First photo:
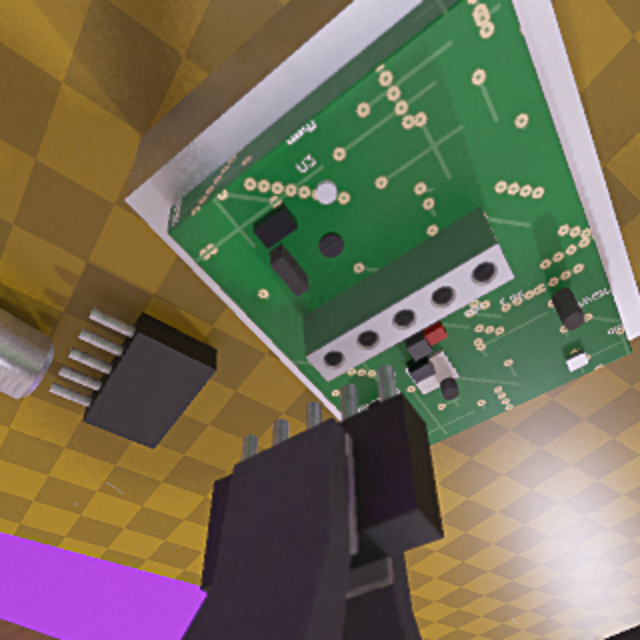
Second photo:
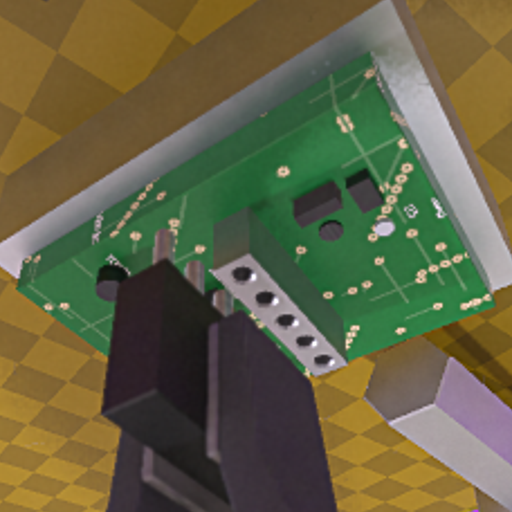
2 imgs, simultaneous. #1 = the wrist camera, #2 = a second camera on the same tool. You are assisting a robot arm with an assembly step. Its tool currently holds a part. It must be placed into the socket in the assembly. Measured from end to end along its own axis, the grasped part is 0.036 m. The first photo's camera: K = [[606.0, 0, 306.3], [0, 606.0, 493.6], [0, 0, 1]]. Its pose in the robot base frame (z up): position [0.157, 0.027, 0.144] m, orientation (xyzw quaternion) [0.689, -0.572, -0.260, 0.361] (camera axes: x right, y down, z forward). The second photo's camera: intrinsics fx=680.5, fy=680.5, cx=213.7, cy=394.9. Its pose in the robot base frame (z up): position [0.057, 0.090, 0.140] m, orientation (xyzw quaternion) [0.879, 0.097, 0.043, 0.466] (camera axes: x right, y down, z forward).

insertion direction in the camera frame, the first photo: [-0.05, -0.80, 0.60]
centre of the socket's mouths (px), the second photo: [286, 321]
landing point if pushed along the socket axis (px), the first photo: [311, 375]
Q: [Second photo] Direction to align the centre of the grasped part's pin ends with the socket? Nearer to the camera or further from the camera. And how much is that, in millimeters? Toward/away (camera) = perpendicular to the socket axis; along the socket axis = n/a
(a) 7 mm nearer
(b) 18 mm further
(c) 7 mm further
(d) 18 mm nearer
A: b
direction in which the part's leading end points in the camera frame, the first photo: [0.01, -0.79, 0.61]
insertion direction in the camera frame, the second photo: [0.01, -0.83, 0.56]
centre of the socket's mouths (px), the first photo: [404, 319]
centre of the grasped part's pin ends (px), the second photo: [222, 296]
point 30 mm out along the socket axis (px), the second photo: [293, 451]
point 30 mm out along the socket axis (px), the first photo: [433, 436]
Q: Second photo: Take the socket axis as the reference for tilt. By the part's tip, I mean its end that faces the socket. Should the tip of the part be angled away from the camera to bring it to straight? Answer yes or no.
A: no
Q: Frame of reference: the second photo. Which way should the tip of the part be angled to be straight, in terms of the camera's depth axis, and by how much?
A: Toward the camera, 3°
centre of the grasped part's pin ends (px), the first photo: [313, 407]
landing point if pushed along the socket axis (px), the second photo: [223, 257]
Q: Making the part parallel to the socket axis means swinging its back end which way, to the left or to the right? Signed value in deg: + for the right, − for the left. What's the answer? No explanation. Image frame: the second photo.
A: -1
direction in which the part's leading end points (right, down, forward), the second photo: [0.01, -0.79, 0.61]
